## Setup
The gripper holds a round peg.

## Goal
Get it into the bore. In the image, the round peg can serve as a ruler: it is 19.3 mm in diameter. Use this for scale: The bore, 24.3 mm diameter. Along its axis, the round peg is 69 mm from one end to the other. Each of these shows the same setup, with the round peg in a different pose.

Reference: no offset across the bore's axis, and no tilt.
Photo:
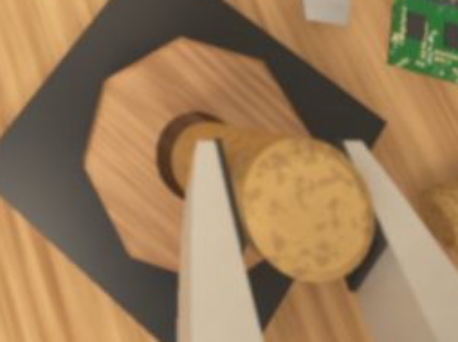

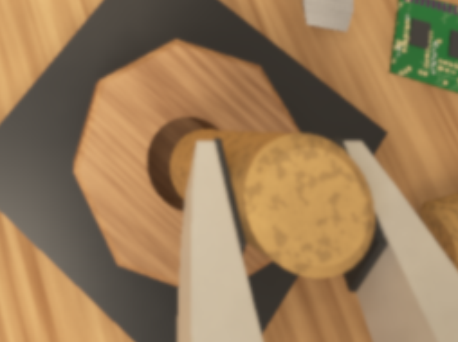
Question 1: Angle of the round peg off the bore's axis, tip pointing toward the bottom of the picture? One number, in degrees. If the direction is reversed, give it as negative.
+2
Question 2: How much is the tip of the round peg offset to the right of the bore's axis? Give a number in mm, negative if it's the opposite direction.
+2.6
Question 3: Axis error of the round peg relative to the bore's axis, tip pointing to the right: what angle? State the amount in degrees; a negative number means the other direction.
-1
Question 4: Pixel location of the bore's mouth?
(191, 163)

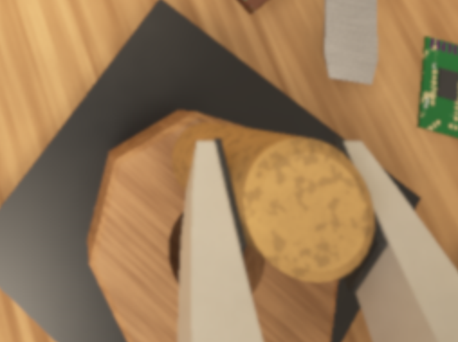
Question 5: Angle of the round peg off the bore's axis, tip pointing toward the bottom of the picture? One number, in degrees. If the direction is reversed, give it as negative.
0
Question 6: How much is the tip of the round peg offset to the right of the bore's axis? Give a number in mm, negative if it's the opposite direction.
-0.8
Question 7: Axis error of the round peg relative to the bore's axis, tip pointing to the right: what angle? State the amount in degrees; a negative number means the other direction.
0
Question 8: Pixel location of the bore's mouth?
(216, 252)

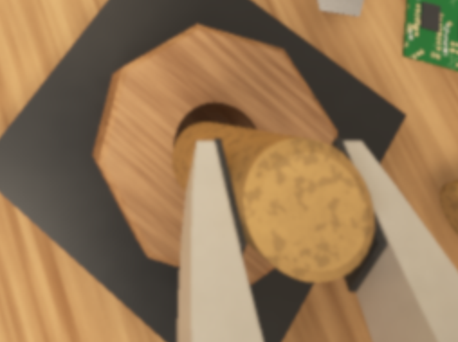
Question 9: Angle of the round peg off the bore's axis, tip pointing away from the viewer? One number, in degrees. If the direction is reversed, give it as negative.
+1
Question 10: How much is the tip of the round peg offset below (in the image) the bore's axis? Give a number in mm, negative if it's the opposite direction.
+3.4
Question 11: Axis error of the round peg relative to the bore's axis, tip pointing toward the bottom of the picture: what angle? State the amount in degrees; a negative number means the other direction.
-1
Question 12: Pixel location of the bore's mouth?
(218, 150)

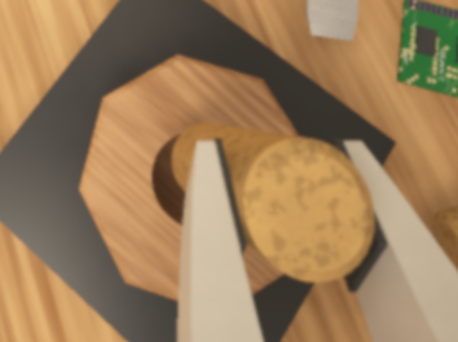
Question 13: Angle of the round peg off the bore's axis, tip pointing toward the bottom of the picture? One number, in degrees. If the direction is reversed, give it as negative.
-1
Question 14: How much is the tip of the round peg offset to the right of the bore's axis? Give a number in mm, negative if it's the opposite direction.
+2.0
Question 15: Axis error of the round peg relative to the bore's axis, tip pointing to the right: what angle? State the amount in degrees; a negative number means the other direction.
-2
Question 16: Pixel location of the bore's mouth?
(195, 179)

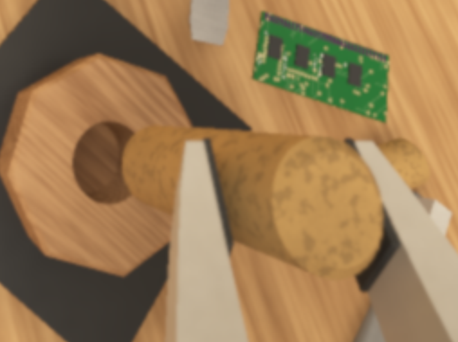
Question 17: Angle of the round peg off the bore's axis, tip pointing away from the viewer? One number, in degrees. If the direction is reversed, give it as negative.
0
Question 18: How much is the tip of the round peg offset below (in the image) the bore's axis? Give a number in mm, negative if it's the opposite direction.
-2.3
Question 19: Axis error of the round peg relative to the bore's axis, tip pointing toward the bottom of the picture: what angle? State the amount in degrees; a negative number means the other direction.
0
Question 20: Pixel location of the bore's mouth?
(109, 161)
